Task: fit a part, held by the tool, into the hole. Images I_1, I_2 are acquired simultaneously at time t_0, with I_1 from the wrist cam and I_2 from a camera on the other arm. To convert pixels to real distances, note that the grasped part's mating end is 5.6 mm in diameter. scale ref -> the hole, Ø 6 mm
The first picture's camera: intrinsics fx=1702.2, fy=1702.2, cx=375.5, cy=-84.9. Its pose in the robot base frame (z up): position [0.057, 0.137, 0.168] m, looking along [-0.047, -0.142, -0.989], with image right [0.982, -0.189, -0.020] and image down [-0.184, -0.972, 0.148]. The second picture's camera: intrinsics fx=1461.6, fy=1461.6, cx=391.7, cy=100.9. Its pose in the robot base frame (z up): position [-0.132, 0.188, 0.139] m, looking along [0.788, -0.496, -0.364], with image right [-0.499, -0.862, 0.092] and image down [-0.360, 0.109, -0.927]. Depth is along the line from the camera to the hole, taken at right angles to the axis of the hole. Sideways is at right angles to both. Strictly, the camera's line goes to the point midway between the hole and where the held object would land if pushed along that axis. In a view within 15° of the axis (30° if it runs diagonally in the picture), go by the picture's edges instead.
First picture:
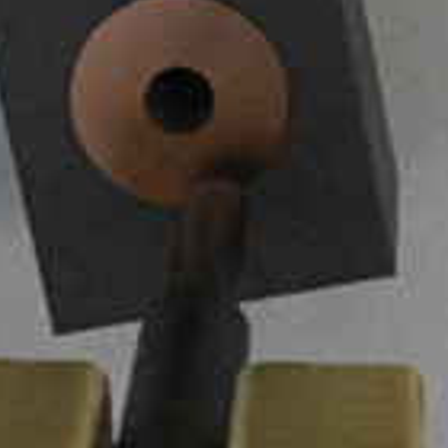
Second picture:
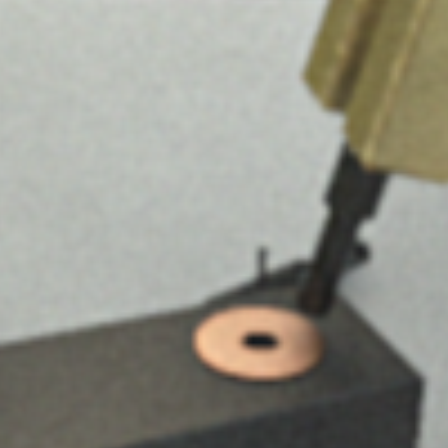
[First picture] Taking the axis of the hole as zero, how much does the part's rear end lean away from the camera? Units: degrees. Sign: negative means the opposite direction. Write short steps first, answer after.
Tip at x=216, y=206
20 mm back along its center line: x=191, y=362
If it were straight, that would be at x=185, y=295
The difference has a component of 63.7 px further from the camera
At about 13.21 px/mm, that's 63.7 / 13.21 = 4.8 mm
Its rear end leans asin(4.8 / 20) = 14° that way, so its tip points nearer to the camera
Answer: 14

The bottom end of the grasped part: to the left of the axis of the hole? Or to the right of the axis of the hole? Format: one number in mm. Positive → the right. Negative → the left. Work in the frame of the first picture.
6.3

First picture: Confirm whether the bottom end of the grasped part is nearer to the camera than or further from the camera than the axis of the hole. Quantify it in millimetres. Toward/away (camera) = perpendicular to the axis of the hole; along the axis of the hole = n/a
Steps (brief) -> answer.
The first picture: tip at x=216, y=206, hole at x=179, y=100
The second picture: tip at x=311, y=309, hole at x=260, y=341
Let g be the gap along the axis, d the offset away from the first picture's camera, and s the offset to the right in the first picture
s ≈ 6.3 mm
In the first picture it looks 6.4 mm out along the axis: 0.29 g + 0.96 d - 0.07 s = 6.4
In the second picture it looks 5.0 mm out along the axis: 0.86 g - 0.06 d + 0.51 s = 5.0
Solving: g = 2.5 mm, d = 6.4 mm
Answer: 6.4 mm further
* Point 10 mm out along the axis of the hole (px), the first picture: x=162, y=133
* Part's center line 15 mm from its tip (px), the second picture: x=344, y=218
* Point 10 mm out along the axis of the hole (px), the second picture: x=264, y=279
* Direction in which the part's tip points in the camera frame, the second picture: [-0.34, 0.91, 0.25]
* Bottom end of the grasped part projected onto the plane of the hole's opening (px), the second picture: x=310, y=324
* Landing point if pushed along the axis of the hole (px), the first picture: x=219, y=197

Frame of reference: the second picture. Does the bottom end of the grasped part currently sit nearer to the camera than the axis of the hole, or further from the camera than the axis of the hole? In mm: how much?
5.7 mm further

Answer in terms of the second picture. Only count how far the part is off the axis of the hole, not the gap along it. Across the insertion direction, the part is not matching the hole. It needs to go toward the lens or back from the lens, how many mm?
Toward the lens, 5.7 mm.
